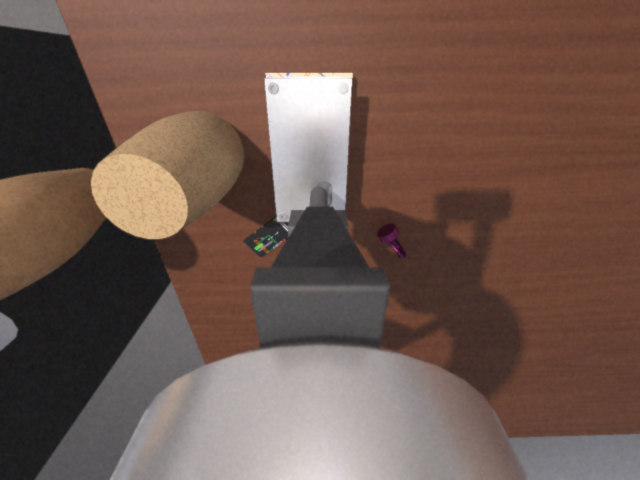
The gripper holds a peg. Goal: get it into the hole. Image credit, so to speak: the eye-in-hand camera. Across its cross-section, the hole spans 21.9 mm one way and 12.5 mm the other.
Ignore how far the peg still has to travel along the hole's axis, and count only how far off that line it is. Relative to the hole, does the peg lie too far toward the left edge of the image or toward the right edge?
It lies too far toward the left edge.
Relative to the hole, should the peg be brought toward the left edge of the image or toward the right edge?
It should be brought toward the right edge.
